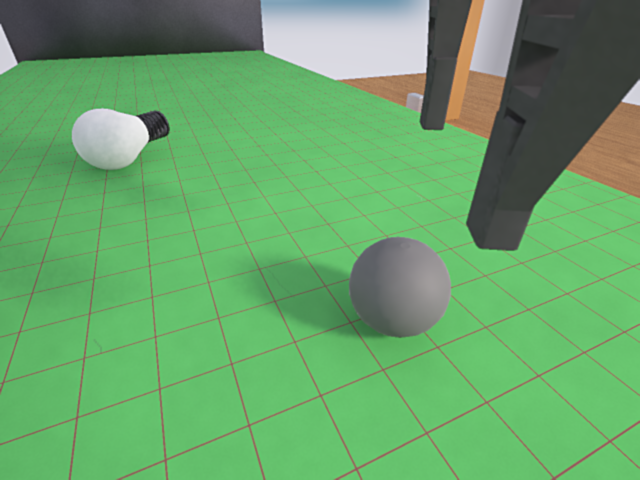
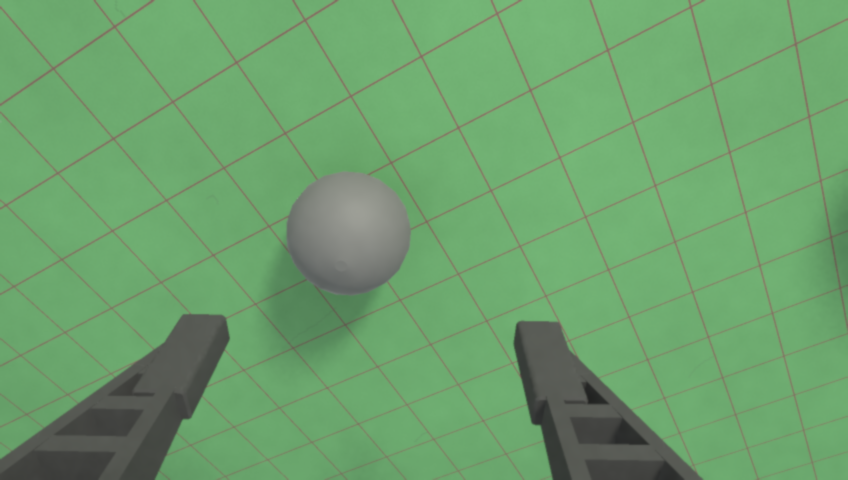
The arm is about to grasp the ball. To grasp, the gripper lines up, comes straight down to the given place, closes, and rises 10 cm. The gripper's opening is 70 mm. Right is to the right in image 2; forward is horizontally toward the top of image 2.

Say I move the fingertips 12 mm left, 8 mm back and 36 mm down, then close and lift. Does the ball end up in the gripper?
No.
